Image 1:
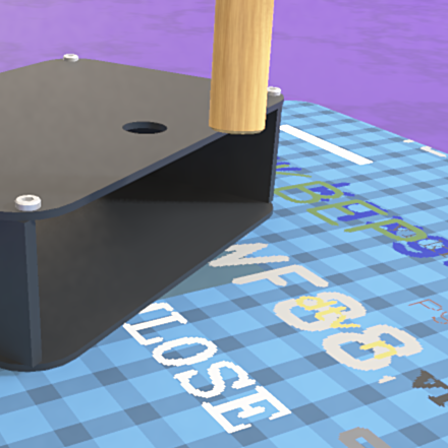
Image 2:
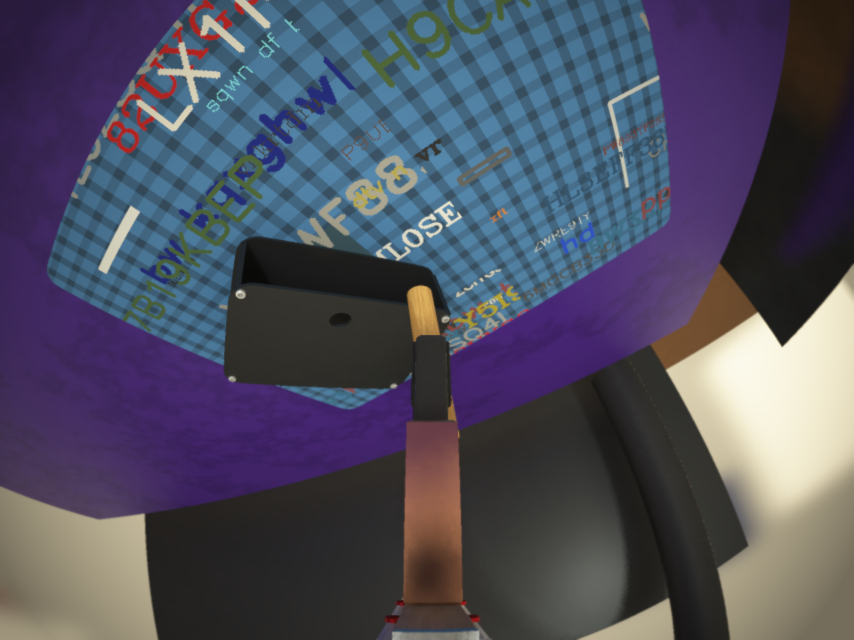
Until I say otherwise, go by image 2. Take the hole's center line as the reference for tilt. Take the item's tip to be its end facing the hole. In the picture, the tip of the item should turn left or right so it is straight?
left

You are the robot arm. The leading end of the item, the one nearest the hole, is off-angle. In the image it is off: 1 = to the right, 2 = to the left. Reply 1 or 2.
1

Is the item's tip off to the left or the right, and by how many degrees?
The right, 7.2°

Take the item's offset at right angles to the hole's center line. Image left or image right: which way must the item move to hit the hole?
Image left

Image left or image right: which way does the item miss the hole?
Image right

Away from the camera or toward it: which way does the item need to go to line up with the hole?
away

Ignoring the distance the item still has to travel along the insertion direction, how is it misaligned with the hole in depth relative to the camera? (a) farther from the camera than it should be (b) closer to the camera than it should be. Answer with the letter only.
b
